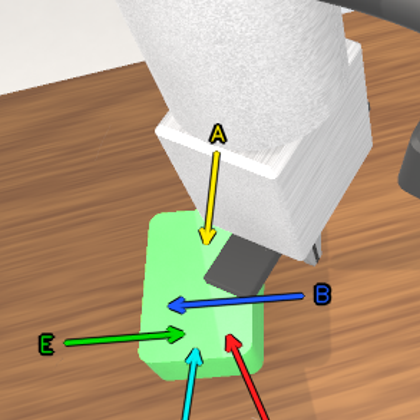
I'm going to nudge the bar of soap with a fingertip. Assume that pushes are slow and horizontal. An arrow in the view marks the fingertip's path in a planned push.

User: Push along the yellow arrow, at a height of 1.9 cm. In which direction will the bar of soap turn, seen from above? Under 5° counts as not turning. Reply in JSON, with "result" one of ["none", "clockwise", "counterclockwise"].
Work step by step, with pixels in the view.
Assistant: The push goes from (216, 153) to (206, 242).
In the view, it goes mostly down.
The center of mass is at (205, 292). Projected to the push's height, it's at (201, 285).
The push's line passes through the center of mass.
Pushing down, through the center of mass, slides it with almost no turn.
Answer: {"result": "none"}
